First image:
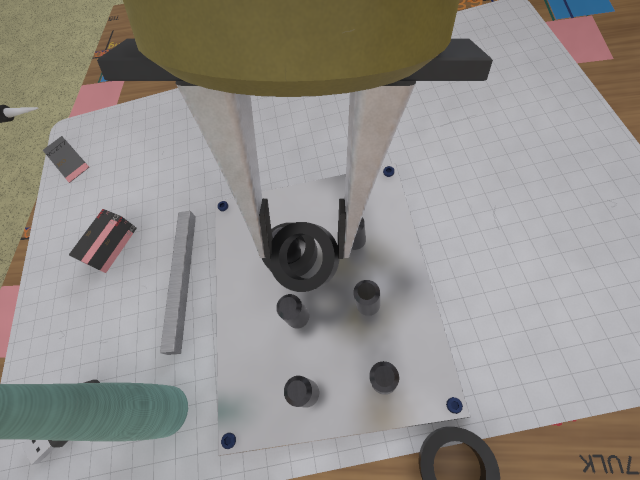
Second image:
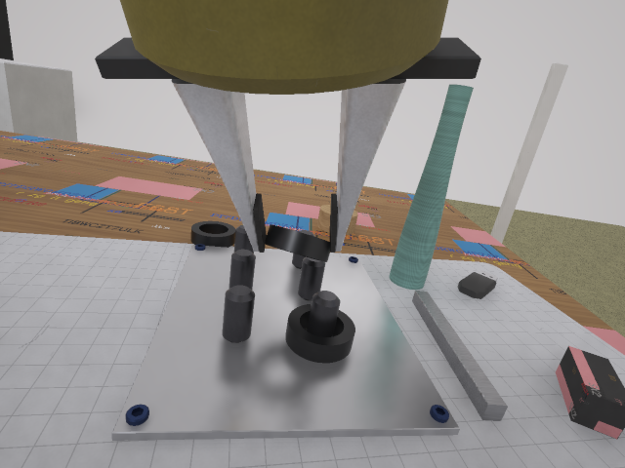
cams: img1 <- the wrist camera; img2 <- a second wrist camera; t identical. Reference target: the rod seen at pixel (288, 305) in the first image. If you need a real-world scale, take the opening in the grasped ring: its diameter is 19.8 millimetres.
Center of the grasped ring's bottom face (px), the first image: (307, 256)
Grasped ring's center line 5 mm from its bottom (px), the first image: (303, 256)
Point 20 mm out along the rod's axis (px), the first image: (276, 292)
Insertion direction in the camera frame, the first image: [0.15, 0.42, 0.89]
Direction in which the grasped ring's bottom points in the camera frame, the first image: [0.28, 0.03, 0.96]
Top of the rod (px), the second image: (314, 258)
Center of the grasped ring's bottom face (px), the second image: (295, 253)
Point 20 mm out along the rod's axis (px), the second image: (321, 222)
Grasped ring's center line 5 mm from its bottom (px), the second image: (298, 242)
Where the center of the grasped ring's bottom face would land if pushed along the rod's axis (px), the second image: (292, 272)
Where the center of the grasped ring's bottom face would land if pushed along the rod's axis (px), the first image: (311, 264)

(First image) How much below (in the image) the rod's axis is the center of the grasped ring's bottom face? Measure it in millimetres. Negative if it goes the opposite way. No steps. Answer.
-19.4

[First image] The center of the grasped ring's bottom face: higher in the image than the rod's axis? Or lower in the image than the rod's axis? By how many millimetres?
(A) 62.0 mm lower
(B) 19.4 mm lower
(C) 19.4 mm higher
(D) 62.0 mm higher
C

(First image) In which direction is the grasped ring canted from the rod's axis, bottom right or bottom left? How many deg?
Right, 8 degrees

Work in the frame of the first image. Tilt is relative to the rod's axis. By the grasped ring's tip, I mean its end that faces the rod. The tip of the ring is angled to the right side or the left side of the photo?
It is angled to the right side.

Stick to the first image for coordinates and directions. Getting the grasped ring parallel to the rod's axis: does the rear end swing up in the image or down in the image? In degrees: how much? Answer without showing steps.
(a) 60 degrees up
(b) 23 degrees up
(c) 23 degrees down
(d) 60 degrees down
b

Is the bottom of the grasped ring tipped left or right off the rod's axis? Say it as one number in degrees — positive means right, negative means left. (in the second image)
-7

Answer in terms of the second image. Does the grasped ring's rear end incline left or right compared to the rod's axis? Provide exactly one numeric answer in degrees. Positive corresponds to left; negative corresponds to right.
-7
